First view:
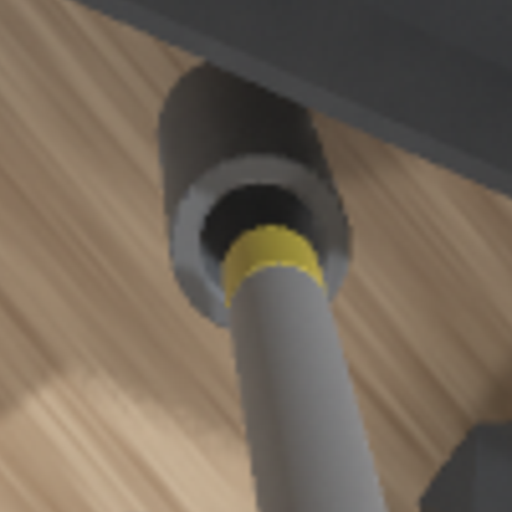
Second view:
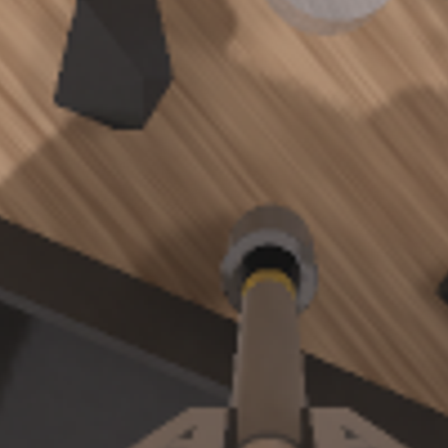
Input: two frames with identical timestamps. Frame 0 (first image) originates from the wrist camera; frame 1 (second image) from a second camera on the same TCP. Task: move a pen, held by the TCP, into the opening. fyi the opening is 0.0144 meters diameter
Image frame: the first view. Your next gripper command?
Shift the pen 1 mm further from the camera. Then slide it straight in.
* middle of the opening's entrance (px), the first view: x=260, y=246
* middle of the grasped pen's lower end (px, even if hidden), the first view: x=270, y=271
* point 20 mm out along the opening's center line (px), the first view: x=276, y=316
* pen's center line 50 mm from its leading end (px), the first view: x=318, y=495
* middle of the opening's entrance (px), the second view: x=269, y=277
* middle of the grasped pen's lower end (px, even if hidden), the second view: x=268, y=294
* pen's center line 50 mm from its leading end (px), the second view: x=268, y=356
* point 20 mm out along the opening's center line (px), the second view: x=268, y=296
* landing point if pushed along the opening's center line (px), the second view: x=269, y=283
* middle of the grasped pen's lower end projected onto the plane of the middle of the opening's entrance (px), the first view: x=261, y=233
